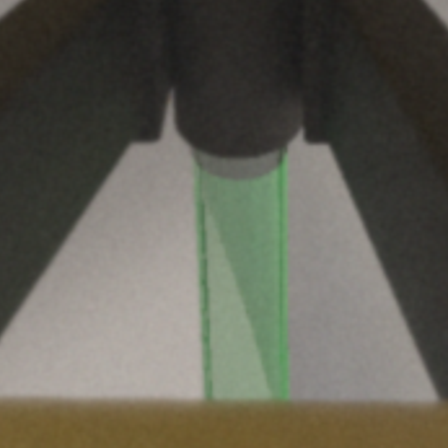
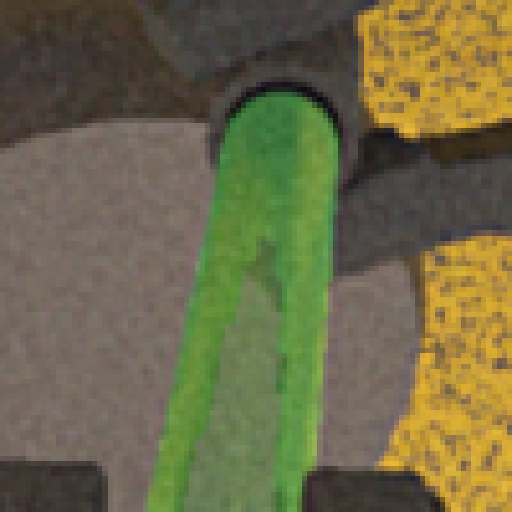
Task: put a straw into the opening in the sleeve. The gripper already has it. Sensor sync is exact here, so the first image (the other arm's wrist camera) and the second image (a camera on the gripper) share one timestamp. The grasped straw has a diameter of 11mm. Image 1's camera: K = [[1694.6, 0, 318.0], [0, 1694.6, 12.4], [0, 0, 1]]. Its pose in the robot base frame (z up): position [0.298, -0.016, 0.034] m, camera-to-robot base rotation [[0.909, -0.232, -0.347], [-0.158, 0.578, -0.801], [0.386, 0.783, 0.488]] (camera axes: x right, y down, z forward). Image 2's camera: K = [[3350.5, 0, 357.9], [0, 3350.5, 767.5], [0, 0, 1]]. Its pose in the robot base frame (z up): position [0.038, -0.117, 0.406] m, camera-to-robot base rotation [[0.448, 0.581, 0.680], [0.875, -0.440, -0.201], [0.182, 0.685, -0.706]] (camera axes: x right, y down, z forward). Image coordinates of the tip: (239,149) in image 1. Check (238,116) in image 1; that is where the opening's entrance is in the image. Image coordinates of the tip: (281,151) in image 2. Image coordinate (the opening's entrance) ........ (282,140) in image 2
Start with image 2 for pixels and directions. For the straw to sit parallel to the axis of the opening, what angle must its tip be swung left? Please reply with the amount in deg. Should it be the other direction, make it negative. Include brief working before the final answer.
Tip at (281,151)
50 mm back along its center line: (261,290)
If it were straight, that would be at (261,290)
The difference has a component of 0.0 px left
At about 12.23 px/mm, that's 0.0 / 12.23 = 0.0 mm
Its back end leans asin(0.0 / 50) = 0° that way
=> 0
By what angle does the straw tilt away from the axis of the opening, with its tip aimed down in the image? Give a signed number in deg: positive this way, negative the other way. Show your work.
Tip at (281,151)
50 mm back along its center line: (261,290)
If it were straight, that would be at (261,290)
The difference has a component of 0.0 px down in the image
At about 11.92 px/mm, that's 0.0 / 11.92 = 0.0 mm
Its back end leans asin(0.0 / 50) = 0° that way
=> 0
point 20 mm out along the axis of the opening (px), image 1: (242,244)
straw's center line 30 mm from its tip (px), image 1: (244,331)
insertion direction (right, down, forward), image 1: [0.01, -0.81, -0.59]
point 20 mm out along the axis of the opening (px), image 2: (275,189)
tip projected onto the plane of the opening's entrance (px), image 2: (282,140)
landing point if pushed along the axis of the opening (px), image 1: (238,116)
